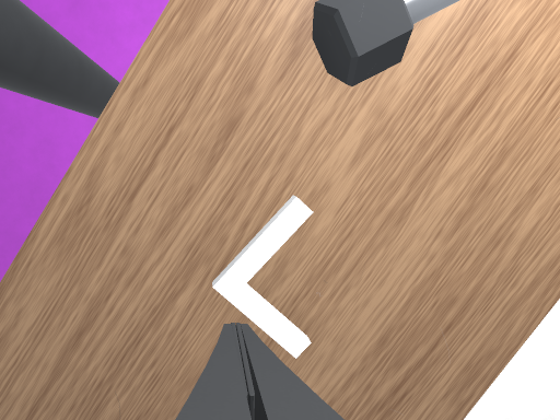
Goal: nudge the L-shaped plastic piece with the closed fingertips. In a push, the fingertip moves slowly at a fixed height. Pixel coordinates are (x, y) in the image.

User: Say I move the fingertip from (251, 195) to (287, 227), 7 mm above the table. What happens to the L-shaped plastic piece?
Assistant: It slides, and turns clockwise by about 15° (seen from above).
